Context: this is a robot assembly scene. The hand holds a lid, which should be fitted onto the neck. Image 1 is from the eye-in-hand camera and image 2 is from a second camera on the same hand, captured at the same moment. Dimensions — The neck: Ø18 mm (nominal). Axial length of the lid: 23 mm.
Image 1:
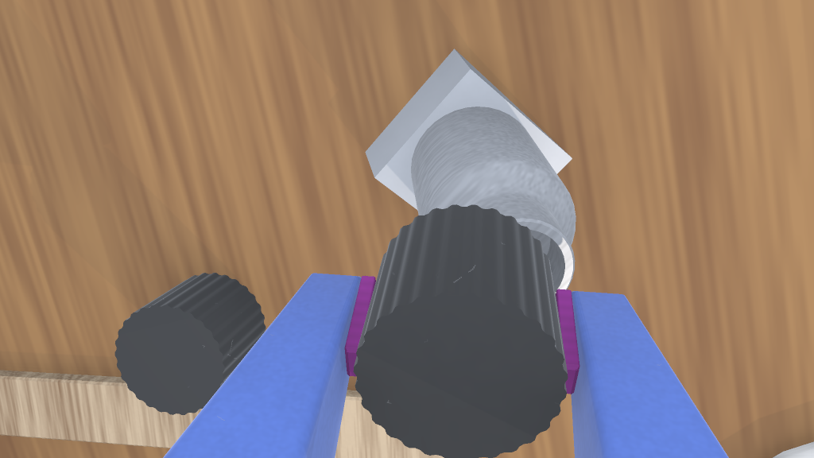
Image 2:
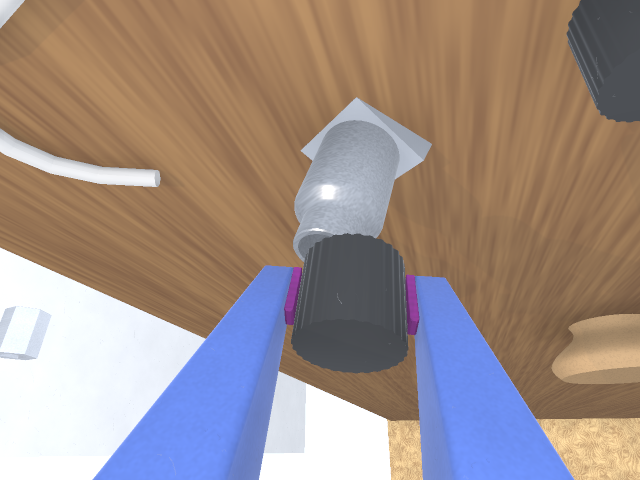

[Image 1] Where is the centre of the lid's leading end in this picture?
[465, 281]
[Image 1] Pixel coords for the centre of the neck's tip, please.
[517, 272]
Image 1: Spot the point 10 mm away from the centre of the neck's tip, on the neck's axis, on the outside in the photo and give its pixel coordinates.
[532, 308]
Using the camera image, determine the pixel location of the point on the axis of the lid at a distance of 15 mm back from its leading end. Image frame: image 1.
[461, 343]
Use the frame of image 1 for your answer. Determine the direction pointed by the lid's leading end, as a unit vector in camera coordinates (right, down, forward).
[0.11, -0.46, 0.88]
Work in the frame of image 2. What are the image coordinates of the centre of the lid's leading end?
[353, 266]
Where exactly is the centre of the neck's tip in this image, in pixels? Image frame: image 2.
[324, 253]
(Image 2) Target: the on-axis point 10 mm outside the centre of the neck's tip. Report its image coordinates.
[313, 283]
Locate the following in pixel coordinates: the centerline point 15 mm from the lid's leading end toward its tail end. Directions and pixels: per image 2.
[350, 318]
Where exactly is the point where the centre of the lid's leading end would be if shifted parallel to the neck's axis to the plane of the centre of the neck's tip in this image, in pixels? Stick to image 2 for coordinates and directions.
[355, 259]
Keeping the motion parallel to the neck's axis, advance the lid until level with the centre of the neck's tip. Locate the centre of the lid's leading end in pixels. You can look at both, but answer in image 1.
[462, 273]
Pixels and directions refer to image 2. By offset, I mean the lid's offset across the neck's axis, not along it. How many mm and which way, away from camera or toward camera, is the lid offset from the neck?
1.5 mm toward the camera.
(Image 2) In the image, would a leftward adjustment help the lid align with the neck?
Yes
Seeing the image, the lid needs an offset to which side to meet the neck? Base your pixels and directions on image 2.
The left
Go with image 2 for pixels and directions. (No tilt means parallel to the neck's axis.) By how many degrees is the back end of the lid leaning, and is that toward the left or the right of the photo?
10°, toward the right.
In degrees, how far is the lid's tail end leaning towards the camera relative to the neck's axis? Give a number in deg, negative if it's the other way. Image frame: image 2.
3
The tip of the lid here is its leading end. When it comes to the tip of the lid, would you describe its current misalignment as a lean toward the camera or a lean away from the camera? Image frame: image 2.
Away
